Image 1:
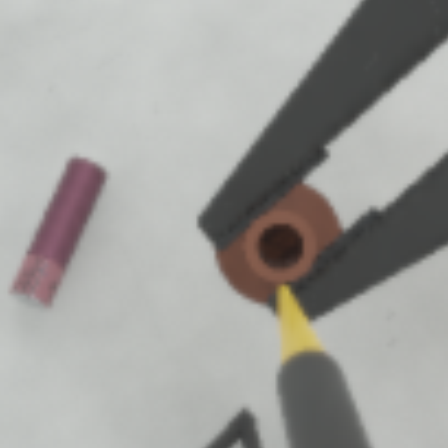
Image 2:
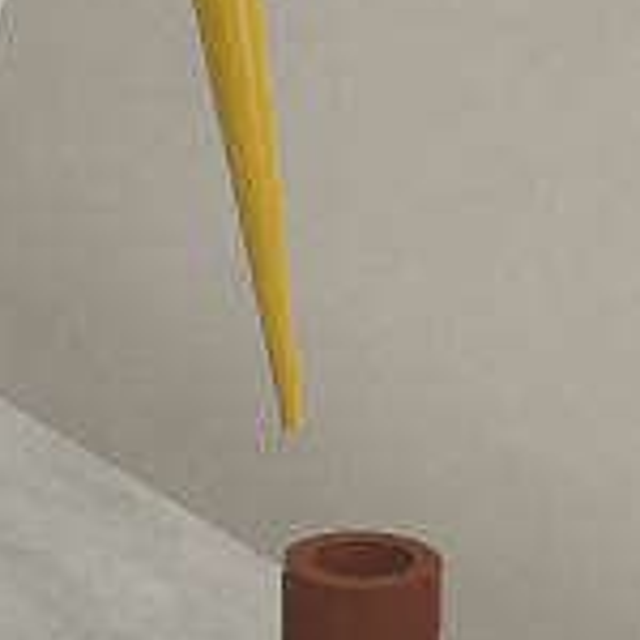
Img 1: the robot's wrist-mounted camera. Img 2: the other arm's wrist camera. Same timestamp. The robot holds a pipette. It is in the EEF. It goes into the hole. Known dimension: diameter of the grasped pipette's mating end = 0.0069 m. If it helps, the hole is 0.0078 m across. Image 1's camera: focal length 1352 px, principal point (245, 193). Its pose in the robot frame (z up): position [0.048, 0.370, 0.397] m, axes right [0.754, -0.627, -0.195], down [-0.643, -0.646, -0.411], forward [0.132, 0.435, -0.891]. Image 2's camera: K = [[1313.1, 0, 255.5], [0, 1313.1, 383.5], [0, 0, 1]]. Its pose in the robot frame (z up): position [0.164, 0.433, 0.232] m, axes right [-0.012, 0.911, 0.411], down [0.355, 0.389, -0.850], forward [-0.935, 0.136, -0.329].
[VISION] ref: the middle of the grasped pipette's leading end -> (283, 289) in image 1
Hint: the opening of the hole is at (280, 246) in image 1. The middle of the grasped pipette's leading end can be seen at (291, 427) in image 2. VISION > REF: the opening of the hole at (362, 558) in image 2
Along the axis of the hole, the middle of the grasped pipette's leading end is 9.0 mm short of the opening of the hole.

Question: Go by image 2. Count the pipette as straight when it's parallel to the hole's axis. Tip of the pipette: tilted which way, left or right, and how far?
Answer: 9° to the right

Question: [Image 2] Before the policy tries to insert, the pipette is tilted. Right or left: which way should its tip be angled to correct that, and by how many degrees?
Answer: Left, 9 degrees

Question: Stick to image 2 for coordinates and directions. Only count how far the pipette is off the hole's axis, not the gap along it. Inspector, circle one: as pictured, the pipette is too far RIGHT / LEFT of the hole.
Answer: Left

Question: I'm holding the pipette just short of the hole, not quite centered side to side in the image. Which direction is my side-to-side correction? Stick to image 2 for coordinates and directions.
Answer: Rightward.

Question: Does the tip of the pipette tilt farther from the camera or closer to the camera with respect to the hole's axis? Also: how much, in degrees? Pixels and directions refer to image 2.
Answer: closer, 3°

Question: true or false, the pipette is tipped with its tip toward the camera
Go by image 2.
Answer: true

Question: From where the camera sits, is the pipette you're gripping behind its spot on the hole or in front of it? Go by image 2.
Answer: Behind
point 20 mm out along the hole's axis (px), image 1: (281, 248)
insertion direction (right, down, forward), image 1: [0.02, 0.02, 1.00]
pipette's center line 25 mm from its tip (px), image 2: (240, 97)
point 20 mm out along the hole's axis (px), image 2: (367, 294)
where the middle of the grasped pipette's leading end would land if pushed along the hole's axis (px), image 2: (291, 539)
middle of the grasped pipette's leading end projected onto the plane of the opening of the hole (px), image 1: (282, 286)

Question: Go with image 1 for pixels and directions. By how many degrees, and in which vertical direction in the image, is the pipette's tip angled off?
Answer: 9° up

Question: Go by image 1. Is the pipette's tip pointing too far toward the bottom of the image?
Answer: No

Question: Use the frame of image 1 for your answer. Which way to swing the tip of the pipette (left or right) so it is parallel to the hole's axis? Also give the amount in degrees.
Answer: right, 3°
